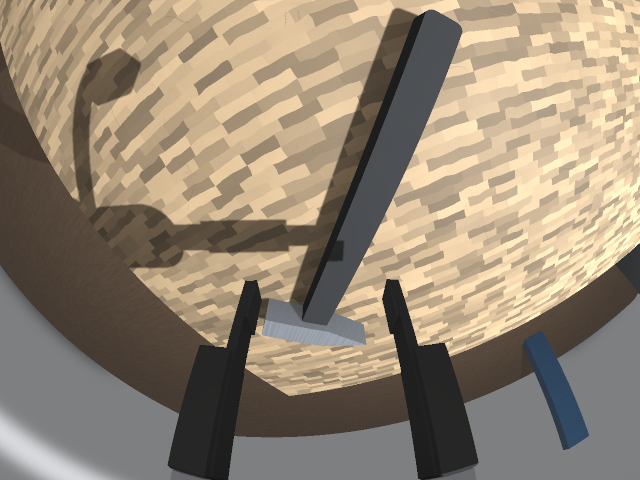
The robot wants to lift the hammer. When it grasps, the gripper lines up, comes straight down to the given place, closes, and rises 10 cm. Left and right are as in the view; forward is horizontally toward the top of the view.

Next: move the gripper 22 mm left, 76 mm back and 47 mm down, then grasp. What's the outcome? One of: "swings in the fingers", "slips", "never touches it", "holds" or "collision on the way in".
holds

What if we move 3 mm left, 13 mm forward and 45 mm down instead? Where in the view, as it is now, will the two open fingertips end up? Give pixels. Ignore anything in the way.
(265, 228) and (370, 227)

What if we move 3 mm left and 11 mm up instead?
(250, 303) and (381, 303)

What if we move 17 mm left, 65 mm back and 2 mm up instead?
(252, 348) and (347, 350)

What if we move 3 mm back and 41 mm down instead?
(270, 250) and (372, 249)
